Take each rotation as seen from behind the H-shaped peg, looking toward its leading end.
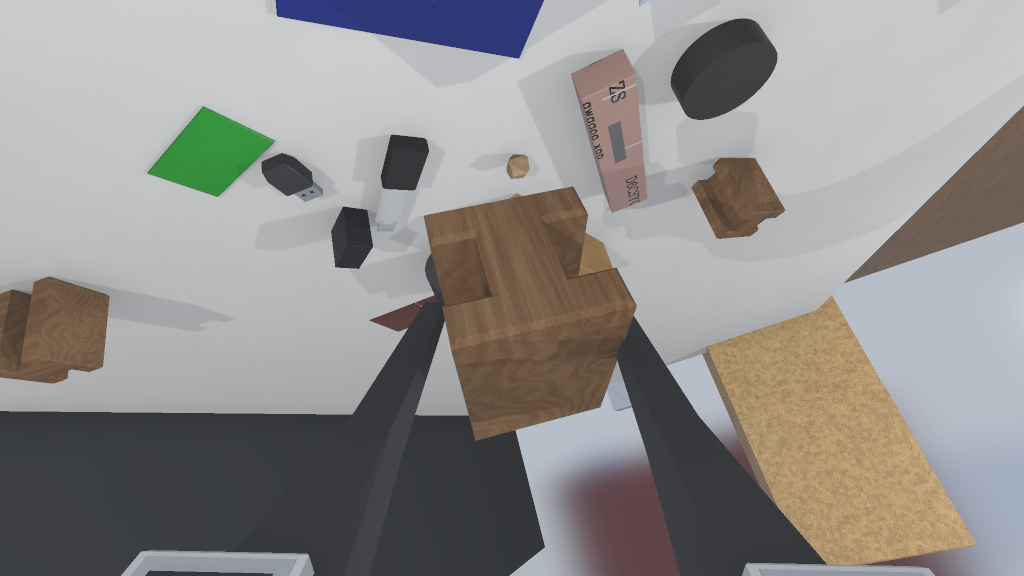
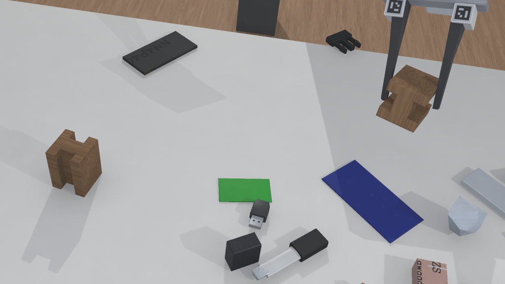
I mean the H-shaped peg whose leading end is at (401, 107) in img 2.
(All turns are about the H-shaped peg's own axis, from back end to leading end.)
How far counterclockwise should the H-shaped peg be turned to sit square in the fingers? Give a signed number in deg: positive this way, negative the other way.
-16

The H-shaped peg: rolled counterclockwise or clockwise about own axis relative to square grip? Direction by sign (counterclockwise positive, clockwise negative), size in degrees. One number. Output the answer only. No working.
16

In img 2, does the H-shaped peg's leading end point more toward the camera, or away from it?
toward
